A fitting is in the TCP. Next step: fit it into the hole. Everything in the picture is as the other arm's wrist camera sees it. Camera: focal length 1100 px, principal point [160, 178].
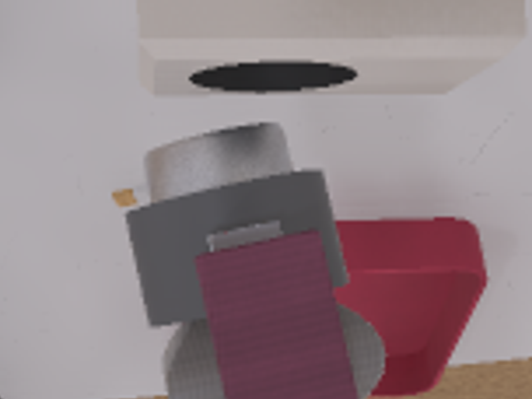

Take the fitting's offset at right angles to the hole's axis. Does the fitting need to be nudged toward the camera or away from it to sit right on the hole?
Toward it

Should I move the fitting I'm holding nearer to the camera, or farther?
I should move it nearer.

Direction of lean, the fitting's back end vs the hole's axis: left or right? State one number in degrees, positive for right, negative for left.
12

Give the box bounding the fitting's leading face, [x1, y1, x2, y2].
[145, 122, 278, 156]

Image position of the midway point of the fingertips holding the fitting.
[233, 249]

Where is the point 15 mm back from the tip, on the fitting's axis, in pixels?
[232, 233]

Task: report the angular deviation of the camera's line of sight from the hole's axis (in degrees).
80°

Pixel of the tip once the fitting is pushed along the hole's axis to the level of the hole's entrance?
[210, 98]
